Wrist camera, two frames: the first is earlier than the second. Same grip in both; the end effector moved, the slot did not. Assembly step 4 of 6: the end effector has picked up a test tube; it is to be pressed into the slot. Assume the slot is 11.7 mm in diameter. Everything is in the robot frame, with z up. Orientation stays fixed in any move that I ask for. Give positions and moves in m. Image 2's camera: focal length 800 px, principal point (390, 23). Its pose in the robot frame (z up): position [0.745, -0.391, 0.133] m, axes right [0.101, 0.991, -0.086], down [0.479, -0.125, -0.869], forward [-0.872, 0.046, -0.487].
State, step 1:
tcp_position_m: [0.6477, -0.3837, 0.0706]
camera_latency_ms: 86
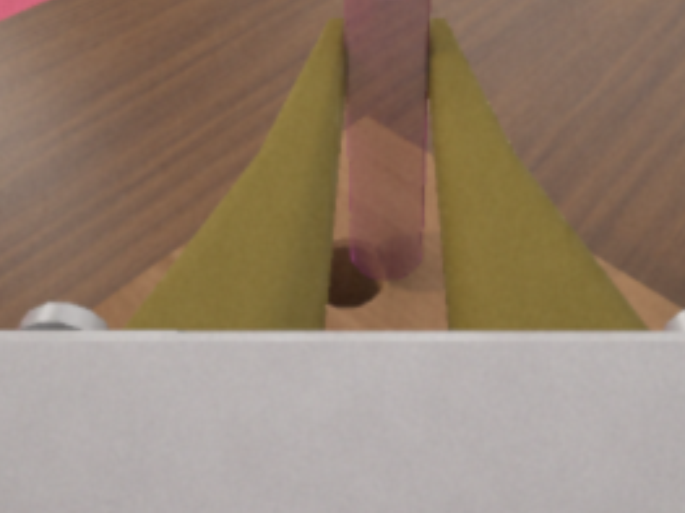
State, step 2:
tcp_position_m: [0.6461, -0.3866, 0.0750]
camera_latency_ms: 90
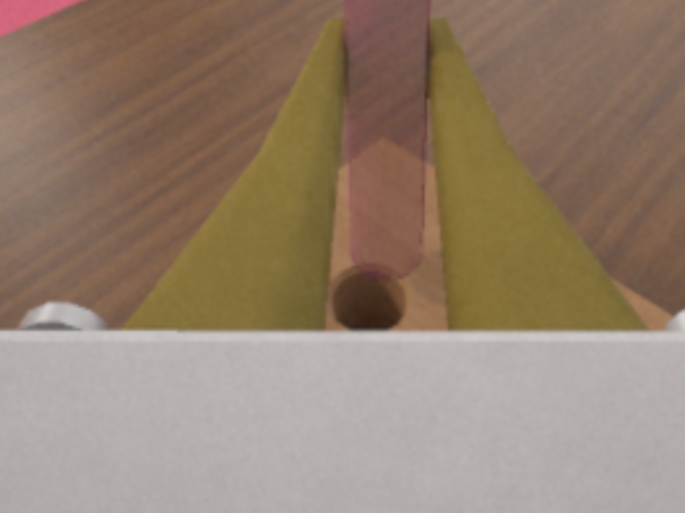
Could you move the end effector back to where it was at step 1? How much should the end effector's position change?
[0.0016, 0.0029, -0.0044]
